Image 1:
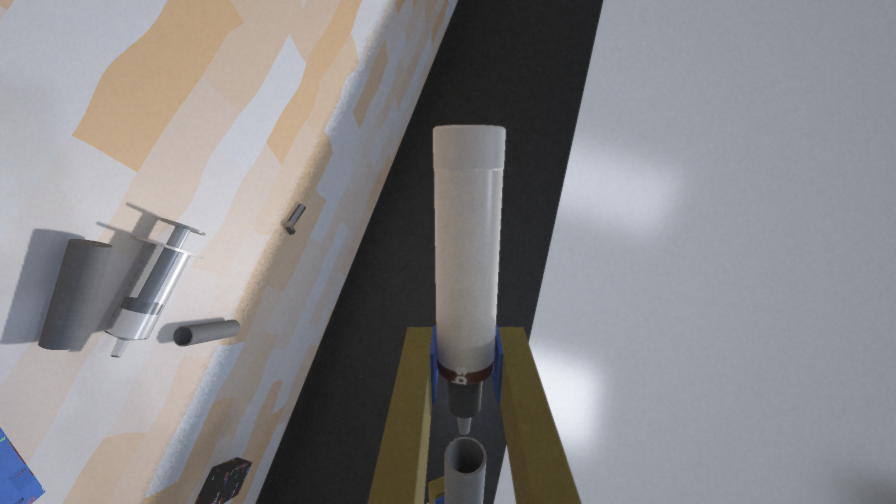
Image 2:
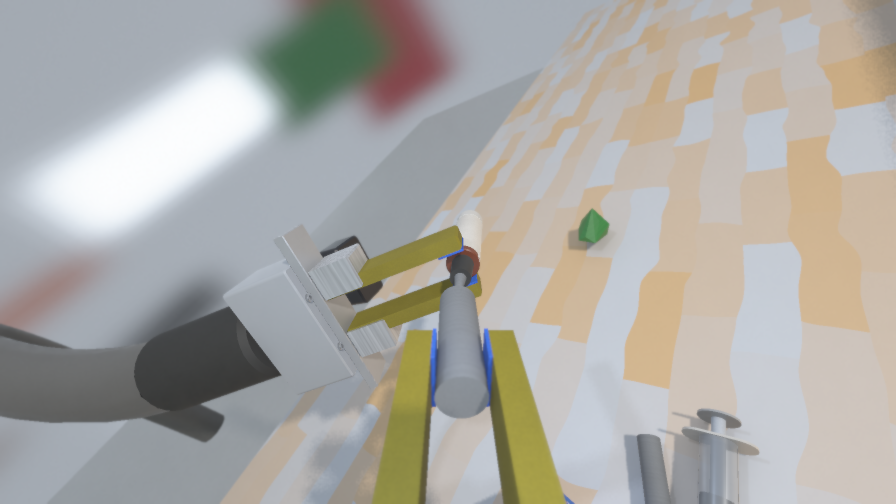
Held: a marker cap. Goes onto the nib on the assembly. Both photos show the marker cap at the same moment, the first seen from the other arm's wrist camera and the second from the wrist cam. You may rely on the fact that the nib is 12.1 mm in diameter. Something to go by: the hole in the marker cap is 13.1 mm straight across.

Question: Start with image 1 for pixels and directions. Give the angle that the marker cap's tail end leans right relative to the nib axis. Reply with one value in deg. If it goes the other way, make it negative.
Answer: -0.8
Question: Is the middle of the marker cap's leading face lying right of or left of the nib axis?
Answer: Right
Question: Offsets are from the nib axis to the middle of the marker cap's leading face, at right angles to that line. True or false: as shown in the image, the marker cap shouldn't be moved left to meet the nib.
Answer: False
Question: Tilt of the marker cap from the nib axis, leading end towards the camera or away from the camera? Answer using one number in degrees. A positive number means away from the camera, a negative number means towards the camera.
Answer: -6.6
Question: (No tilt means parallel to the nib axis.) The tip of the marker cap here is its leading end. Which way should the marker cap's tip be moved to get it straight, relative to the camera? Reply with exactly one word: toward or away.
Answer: away
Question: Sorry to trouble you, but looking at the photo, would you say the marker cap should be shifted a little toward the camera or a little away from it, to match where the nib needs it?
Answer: toward
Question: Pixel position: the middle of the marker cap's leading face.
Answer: (465,455)
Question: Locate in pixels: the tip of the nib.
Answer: (464,430)
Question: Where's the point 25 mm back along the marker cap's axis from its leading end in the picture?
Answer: (463,497)
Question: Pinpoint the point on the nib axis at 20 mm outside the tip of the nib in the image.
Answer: (463,473)
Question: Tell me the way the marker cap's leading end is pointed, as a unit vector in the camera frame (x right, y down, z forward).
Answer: [0.01, -0.91, -0.40]
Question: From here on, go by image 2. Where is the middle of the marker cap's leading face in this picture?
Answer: (457,301)
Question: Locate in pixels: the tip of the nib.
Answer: (458,288)
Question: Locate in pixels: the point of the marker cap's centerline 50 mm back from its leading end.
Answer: (461,387)
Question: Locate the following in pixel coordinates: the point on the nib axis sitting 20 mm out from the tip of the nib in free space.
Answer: (454,313)
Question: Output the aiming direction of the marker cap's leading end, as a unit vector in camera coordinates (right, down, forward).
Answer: [-0.01, -0.37, 0.93]
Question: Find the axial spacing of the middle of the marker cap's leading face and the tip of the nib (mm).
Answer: 12 mm
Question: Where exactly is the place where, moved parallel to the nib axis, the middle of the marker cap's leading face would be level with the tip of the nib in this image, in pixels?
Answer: (460,287)
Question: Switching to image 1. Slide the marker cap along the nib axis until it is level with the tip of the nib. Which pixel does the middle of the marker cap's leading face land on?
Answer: (466,428)
